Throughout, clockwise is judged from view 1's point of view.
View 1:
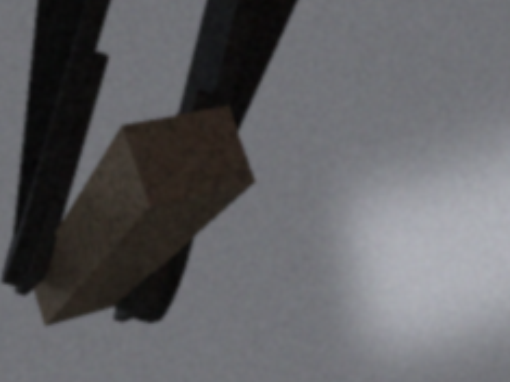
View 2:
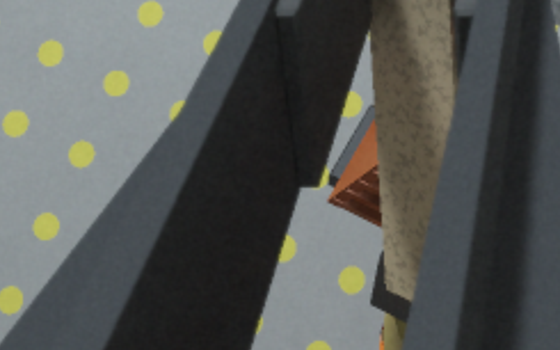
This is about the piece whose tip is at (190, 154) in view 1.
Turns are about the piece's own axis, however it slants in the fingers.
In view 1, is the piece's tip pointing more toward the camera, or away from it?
Toward
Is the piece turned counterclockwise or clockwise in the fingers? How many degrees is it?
Counterclockwise, 31°
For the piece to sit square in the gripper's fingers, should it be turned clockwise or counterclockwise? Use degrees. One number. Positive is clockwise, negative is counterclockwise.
31
